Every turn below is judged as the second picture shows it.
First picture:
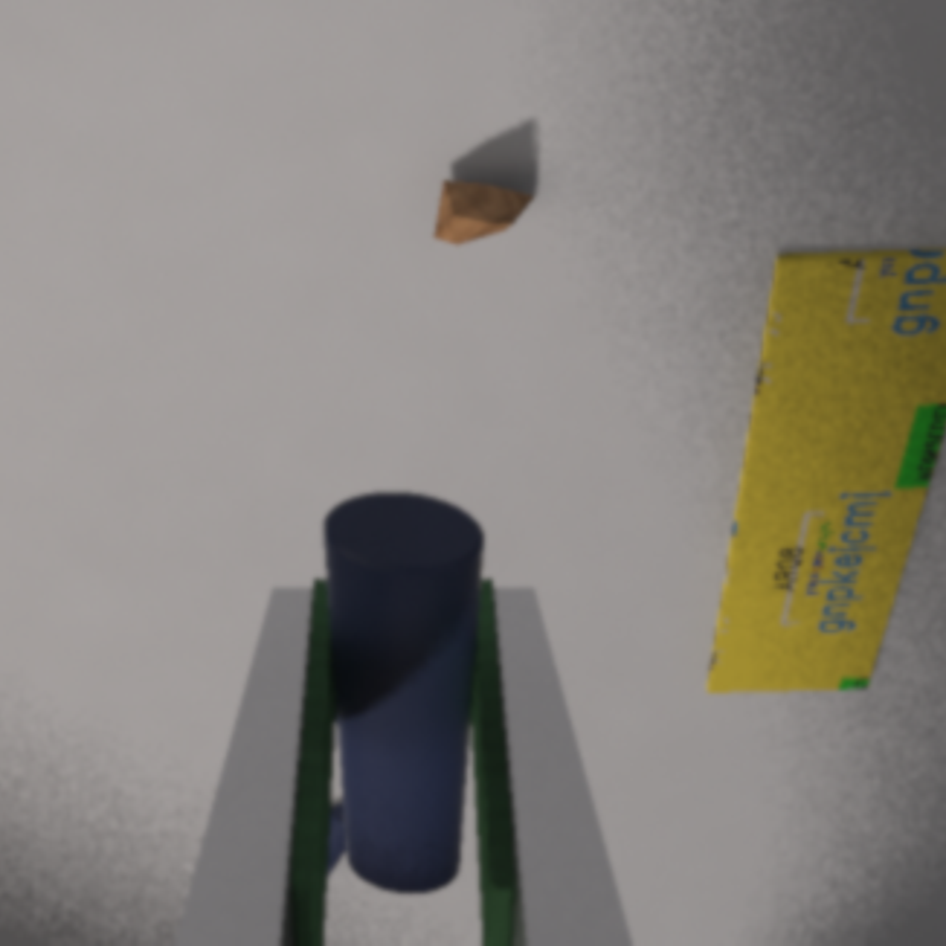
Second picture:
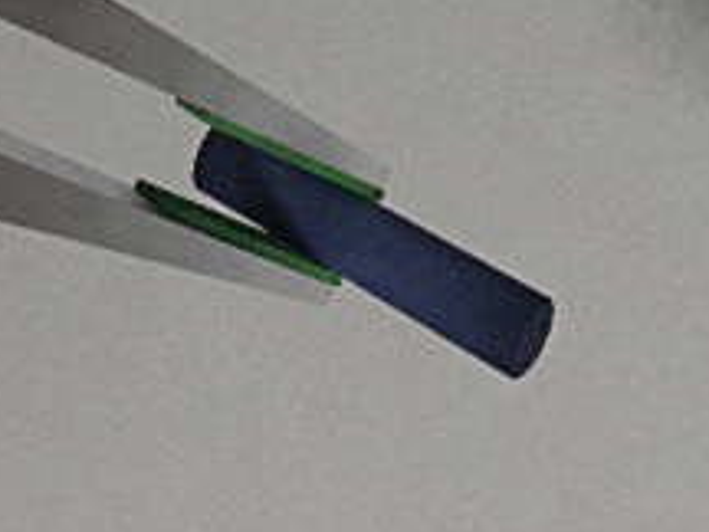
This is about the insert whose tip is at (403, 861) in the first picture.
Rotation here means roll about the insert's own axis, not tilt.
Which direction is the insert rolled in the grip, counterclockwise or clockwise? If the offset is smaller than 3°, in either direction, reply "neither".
Counterclockwise
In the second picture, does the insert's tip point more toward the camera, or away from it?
Toward
